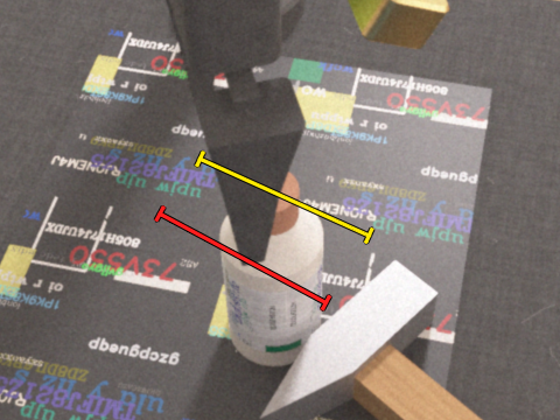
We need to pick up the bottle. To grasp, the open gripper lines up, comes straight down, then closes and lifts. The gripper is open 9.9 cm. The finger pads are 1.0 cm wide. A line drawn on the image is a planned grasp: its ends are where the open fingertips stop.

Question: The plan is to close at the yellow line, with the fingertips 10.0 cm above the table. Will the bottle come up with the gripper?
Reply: No
